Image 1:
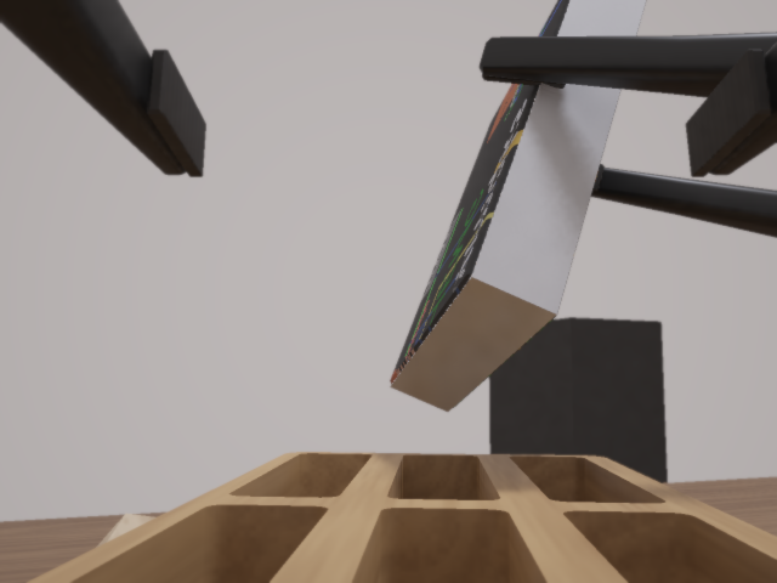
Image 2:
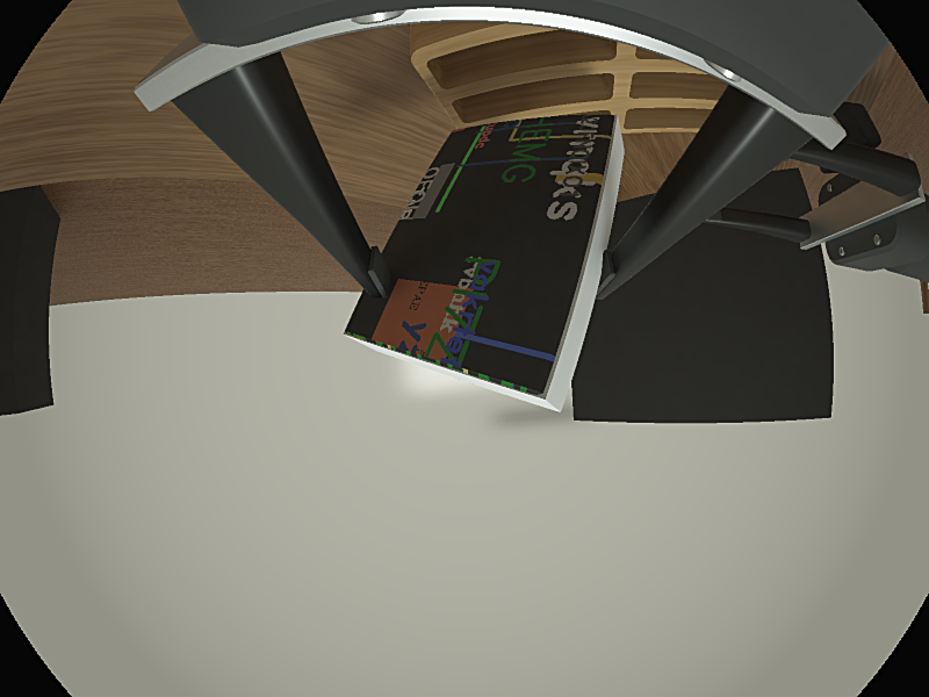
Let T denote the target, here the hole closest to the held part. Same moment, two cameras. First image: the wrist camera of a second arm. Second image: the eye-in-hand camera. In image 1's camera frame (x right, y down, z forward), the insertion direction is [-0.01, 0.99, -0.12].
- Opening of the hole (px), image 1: (441, 472)
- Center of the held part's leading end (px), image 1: (457, 358)
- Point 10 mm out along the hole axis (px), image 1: (441, 433)
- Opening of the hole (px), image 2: (534, 96)
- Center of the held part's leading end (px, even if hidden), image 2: (532, 135)
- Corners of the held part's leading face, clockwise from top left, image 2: (451, 130), (616, 114), (623, 151), (469, 157)
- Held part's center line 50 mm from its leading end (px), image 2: (500, 209)
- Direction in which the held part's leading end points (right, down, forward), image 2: [0.36, -0.92, 0.17]
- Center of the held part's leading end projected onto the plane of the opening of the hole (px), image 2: (521, 93)
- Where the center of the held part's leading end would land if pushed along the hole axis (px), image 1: (457, 469)
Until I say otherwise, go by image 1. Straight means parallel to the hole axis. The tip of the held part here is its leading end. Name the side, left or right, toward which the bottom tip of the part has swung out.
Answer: left
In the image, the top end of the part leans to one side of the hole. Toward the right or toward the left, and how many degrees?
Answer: Toward the right, 18°
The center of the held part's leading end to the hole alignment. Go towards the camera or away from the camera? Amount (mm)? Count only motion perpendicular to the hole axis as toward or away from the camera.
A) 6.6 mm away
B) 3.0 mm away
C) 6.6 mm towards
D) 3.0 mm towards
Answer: C
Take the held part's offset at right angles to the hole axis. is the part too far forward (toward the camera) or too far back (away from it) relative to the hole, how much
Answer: too far back, 6.6 mm
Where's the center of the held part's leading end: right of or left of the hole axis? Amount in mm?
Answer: Right, 4.2 mm
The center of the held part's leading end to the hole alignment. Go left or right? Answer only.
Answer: Left
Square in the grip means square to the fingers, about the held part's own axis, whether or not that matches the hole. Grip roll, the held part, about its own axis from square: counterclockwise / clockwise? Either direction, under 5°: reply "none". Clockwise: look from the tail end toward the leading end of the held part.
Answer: Counterclockwise
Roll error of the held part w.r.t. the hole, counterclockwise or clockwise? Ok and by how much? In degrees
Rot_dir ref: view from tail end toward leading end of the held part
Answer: Counterclockwise, 13°
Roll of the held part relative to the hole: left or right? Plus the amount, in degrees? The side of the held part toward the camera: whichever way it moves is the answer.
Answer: Right, 13°
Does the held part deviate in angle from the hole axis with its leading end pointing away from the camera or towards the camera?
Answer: Towards
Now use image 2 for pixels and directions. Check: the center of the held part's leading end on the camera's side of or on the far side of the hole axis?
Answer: Camera's side
